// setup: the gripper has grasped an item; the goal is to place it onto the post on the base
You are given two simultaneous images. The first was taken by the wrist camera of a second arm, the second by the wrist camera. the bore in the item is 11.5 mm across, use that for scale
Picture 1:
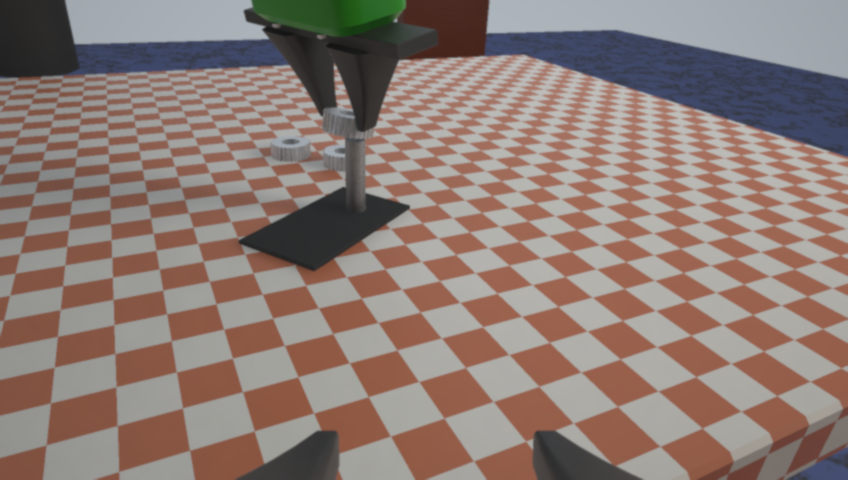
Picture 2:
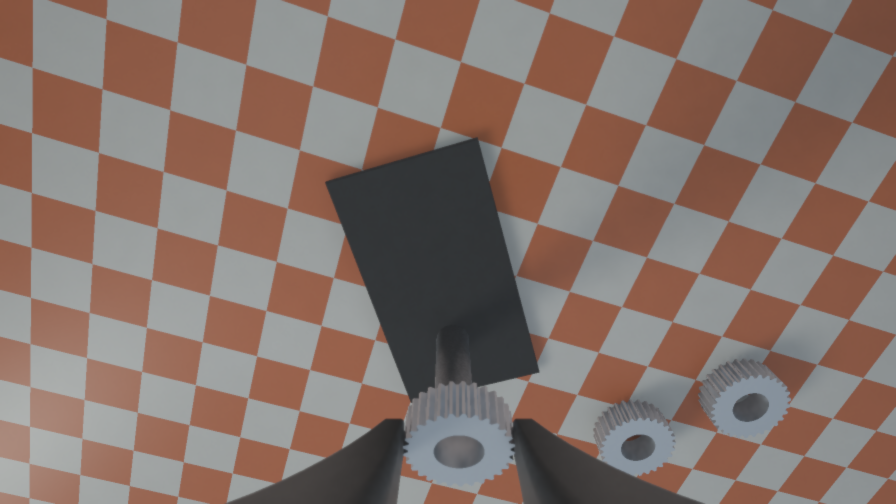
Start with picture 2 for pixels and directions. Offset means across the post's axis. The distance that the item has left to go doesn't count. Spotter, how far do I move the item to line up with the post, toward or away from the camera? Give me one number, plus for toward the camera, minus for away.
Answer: -3.6 mm
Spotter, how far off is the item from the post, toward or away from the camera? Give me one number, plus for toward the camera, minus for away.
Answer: +3.6 mm
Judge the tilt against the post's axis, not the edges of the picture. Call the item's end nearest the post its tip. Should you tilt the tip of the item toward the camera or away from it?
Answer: away
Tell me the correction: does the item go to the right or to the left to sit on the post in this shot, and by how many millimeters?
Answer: To the left, 1.2 millimeters
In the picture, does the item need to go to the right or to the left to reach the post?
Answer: It needs to go to the left.
